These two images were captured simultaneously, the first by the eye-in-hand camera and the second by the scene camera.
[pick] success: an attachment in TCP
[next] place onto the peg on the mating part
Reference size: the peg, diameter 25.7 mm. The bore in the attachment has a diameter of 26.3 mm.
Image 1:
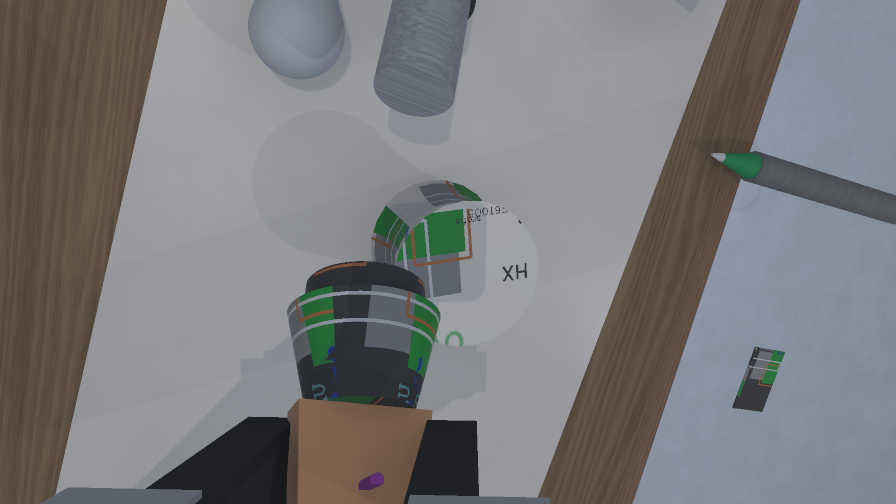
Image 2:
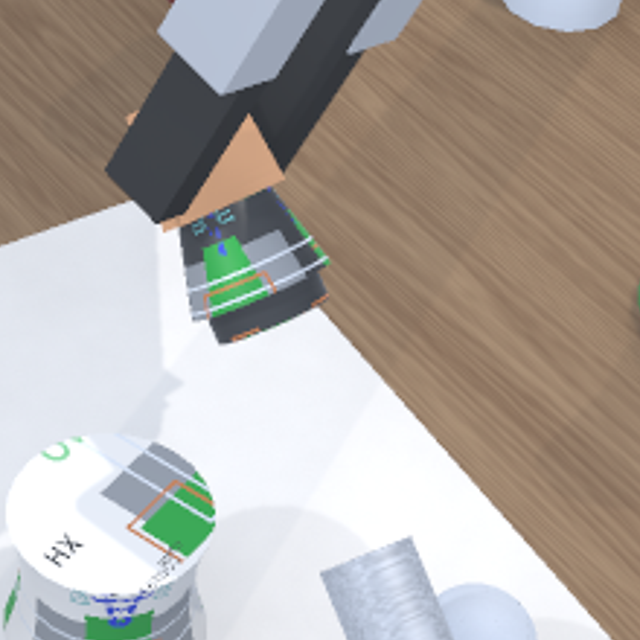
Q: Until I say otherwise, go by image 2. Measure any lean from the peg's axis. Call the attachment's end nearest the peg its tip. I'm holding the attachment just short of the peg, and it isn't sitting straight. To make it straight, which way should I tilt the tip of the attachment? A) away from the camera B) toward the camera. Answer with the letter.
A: B
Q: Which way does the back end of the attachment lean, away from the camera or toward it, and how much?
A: Toward the camera, 12 degrees.
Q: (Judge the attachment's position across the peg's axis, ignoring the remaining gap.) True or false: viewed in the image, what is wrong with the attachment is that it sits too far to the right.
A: True
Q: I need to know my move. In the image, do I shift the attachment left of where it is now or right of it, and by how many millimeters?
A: Left of it, 1.5 mm
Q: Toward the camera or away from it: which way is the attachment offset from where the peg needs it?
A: Away
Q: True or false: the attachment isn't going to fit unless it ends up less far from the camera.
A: True
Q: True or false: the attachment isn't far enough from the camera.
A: False
